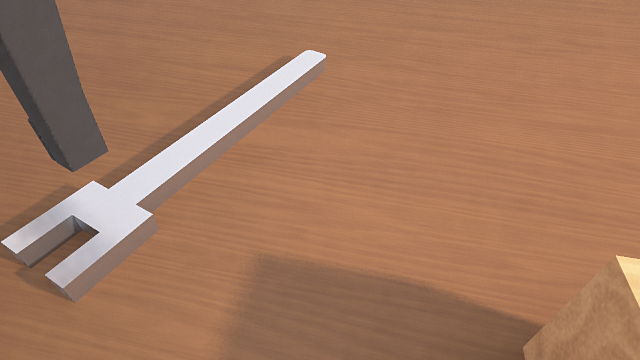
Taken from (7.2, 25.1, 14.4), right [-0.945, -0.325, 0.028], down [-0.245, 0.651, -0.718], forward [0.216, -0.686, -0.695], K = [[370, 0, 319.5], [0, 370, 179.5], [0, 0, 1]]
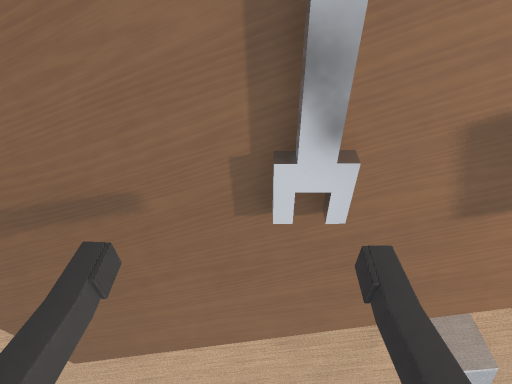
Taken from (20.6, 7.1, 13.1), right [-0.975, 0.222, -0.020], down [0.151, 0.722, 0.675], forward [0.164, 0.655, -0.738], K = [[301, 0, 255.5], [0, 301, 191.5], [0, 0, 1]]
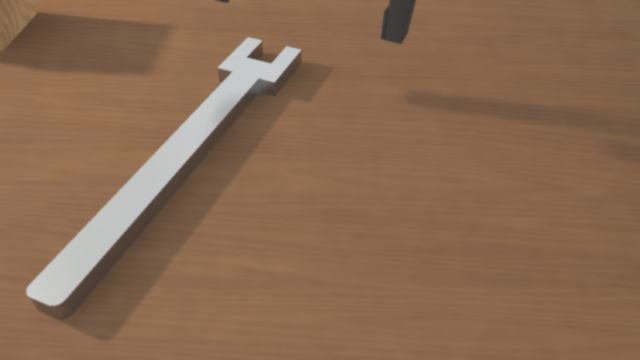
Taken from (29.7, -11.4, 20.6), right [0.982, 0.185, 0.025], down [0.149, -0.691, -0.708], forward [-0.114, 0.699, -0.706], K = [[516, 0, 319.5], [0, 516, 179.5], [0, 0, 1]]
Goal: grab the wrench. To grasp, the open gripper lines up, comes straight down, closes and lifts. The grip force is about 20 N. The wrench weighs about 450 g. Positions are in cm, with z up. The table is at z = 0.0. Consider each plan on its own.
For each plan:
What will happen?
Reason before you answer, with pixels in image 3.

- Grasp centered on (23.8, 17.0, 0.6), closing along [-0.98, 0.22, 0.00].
Open fingertips: (239, 67) and (375, 104)
Their height above the table: 0.6 cm
Way in: a finger hits the wrench at (231, 65).
Answer: A finger hits the wrench on the way in.

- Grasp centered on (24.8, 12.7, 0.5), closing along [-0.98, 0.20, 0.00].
Open fingertips: (233, 108) and (383, 150)
Their height above the table: 0.5 cm
Way in: a finger hits the wrench at (225, 105).
Answer: A finger hits the wrench on the way in.

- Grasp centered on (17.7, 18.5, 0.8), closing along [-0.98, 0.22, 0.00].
Open fingertips: (164, 43) and (288, 77)
Their height above the table: 0.8 cm
Way in: clear.
The fingers overlap it by 0.4 cm from their tips.
Width at the pads: 4.4 cm
Once gripped, the pads press on it about 10° from head-on.
Weight: about 450 g
Center of mass: (198, 135), 7.7 cm horizontally from the middle of where it's gripped
That's more twist than the pads can resist.
Answer: It swings in the fingers, since they grip too far from its center of mass.

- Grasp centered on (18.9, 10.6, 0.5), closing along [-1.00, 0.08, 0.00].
Open fingertips: (127, 120) and (282, 151)
Their height above the table: 0.5 cm
Way in: clear.
The fingers overlap it by 0.6 cm from their tips.
Width at the pads: 2.0 cm
Once gripped, the pads press on it about 5° from head-on.
Weight: about 450 g
Center of mass: (198, 135), 0.1 cm horizontally from the middle of where it's gripped
The pads can hold that.
Answer: It's held firmly, and lifts cleanly.

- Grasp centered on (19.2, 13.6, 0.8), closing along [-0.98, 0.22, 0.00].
Open fingertips: (155, 84) and (293, 124)
Their height above the table: 0.8 cm
Way in: clear.
The fingers overlap it by 0.4 cm from their tips.
Width at the pads: 1.9 cm
Once gripped, the pads press on it head-on.
Weight: about 450 g
Center of mass: (198, 135), 3.1 cm horizontally from the middle of where it's gripped
The pads can hold that.
Answer: It's held firmly, and lifts cleanly.

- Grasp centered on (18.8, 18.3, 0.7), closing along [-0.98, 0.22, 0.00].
Open fingertips: (178, 48) and (303, 82)
Their height above the table: 0.7 cm
Way in: clear.
The fingers overlap it by 0.5 cm from their tips.
Width at the pads: 4.3 cm
Once gripped, the pads press on it about 5° from head-on.
Weight: about 450 g
Center of mass: (198, 135), 7.7 cm horizontally from the middle of where it's gripped
That's more twist than the pads can resist.
Answer: It swings in the fingers, since they grip too far from its center of mass.
